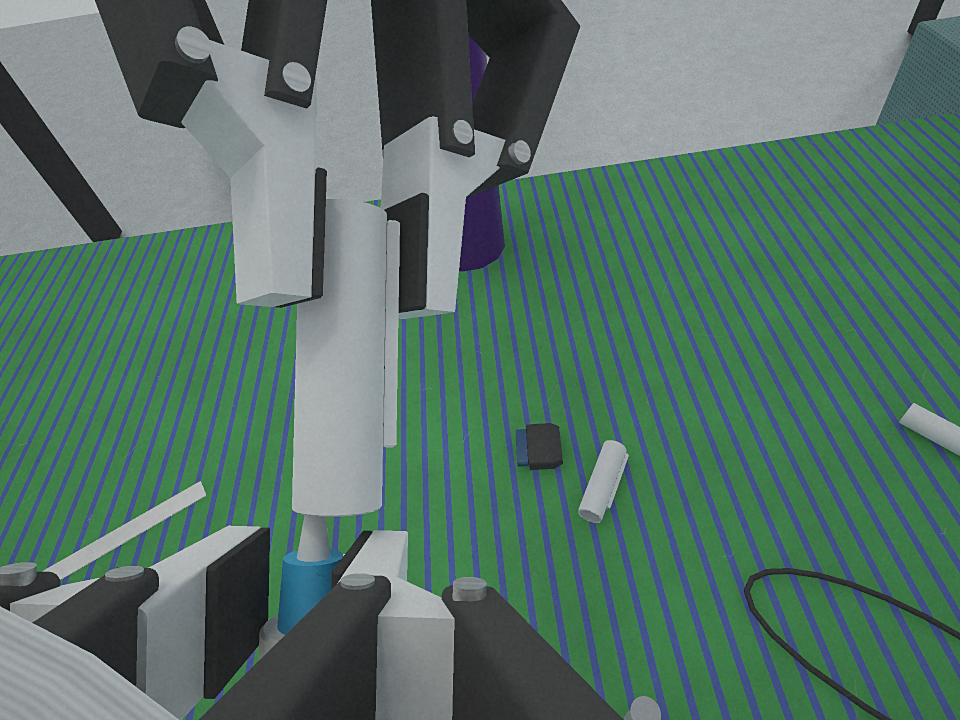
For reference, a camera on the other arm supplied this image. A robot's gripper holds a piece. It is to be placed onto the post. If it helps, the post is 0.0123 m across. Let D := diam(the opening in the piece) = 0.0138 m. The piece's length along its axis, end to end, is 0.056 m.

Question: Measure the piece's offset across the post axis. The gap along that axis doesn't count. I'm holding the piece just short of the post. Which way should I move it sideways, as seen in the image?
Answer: Left.

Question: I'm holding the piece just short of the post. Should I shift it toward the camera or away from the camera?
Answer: I should shift it away from the camera.

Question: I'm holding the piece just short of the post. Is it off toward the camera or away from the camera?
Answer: It's off toward the camera.

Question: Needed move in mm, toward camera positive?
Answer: -2.0 mm
